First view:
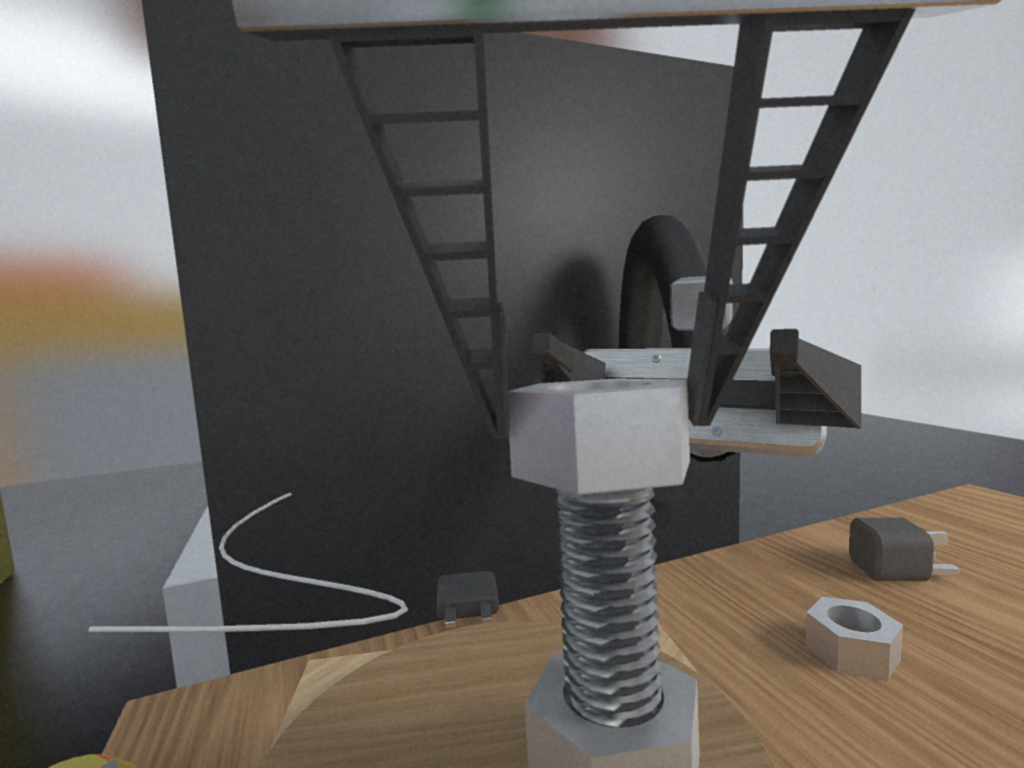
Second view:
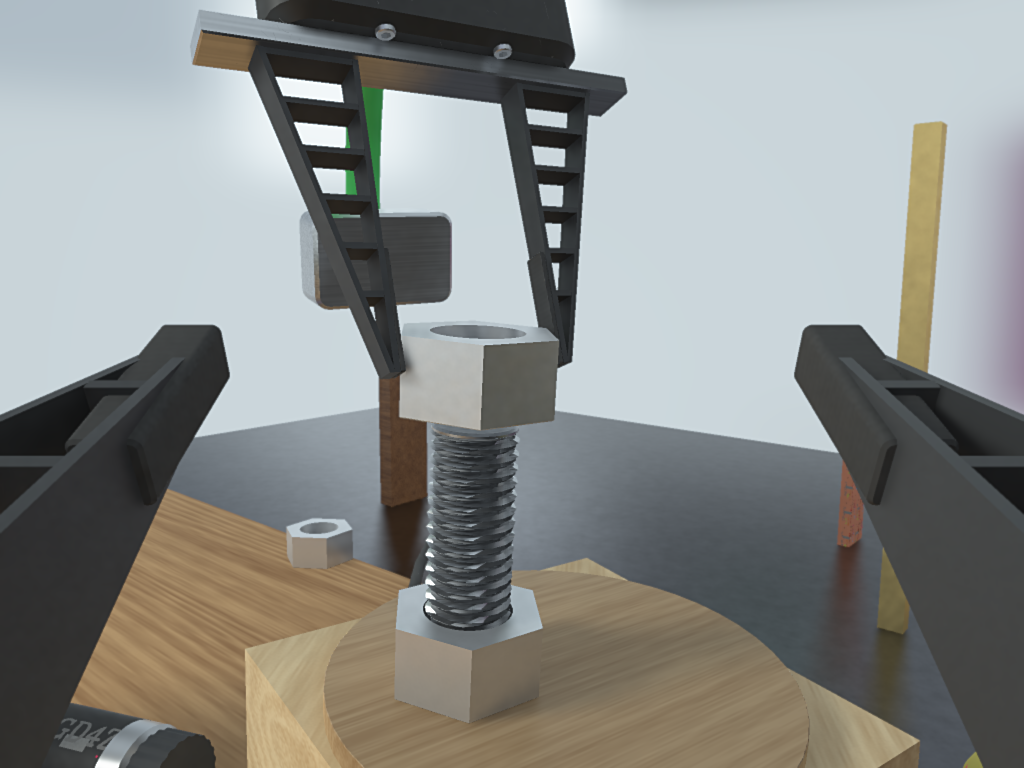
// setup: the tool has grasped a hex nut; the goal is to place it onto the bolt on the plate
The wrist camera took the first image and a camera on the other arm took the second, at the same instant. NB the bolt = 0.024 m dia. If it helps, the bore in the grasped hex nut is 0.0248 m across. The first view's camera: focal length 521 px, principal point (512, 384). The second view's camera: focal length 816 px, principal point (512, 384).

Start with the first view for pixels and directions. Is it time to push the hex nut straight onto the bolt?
Yes. It's lined up and straight, so slide it straight on.
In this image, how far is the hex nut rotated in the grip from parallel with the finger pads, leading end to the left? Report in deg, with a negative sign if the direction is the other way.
0
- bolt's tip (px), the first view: (603, 483)
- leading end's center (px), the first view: (602, 469)
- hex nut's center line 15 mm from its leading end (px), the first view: (599, 407)
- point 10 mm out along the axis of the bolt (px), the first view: (601, 443)
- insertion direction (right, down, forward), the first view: [0.06, 1.00, 0.06]
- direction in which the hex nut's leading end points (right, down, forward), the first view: [0.06, 1.00, 0.06]
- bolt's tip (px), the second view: (475, 422)
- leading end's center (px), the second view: (475, 409)
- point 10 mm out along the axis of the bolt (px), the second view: (476, 385)
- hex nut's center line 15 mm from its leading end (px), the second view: (477, 352)
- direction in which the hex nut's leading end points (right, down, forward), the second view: [-0.05, 0.98, 0.20]
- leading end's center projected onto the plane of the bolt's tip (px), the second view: (474, 422)
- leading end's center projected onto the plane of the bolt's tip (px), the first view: (603, 484)
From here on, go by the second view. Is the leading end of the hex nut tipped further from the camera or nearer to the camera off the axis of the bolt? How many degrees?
0 degrees
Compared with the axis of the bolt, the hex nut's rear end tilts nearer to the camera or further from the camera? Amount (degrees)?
0 degrees
